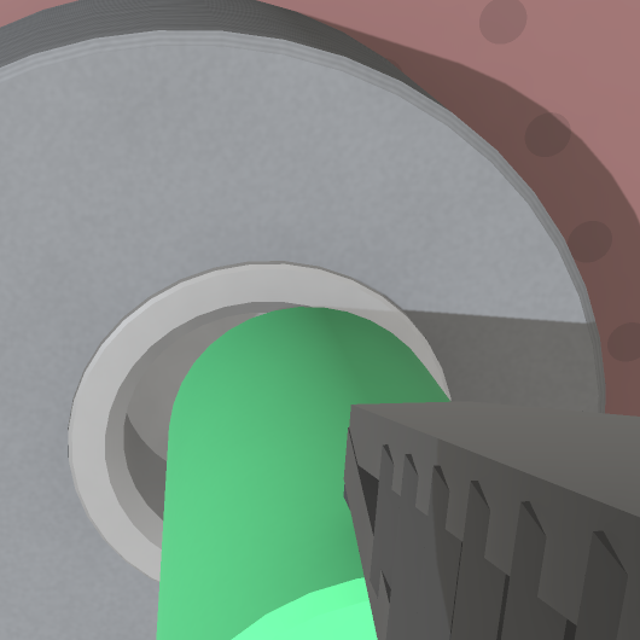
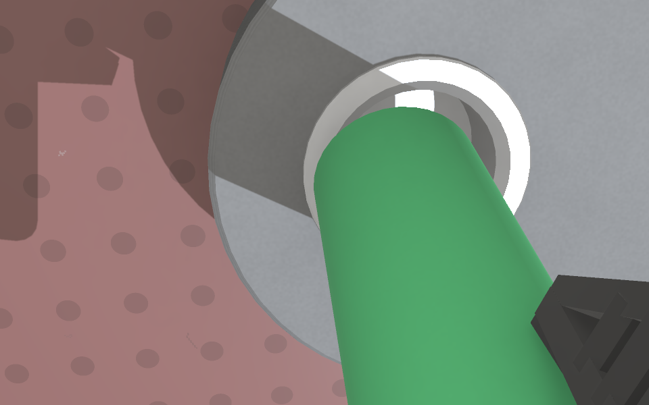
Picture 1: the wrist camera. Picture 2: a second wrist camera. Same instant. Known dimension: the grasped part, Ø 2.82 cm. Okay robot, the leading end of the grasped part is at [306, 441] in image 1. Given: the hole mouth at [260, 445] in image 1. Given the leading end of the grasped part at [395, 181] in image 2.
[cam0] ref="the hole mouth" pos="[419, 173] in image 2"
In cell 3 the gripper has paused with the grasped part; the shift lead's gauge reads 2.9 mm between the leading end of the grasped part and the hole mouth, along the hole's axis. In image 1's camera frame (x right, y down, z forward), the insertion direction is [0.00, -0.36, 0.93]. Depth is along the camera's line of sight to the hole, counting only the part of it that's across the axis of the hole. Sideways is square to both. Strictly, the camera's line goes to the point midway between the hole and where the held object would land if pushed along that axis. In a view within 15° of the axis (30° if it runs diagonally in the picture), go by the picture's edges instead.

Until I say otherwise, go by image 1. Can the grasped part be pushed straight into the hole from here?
No. Tilt the grasped part's tail end 11.3 deg to the far side, pivoting on its tip. Move the grasped part 5 mm left and 1 mm to the far side. Then slide it straight in.
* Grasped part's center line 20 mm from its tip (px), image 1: [328, 515]
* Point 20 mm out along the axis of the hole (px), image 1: [290, 554]
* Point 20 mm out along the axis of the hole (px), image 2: [449, 218]
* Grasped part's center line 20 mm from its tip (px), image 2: [421, 253]
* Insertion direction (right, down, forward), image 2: [-0.09, -0.37, 0.92]
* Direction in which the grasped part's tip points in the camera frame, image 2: [-0.10, -0.55, 0.83]
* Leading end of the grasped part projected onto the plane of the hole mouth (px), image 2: [392, 176]
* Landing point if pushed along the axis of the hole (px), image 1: [301, 427]
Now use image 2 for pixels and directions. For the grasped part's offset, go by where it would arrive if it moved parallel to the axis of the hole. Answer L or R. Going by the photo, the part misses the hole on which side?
L
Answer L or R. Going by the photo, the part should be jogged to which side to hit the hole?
R
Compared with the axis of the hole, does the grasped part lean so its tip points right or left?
Right
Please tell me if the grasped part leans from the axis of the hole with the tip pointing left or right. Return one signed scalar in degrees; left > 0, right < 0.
-5.5
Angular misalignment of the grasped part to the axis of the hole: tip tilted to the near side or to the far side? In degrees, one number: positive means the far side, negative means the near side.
-10.0
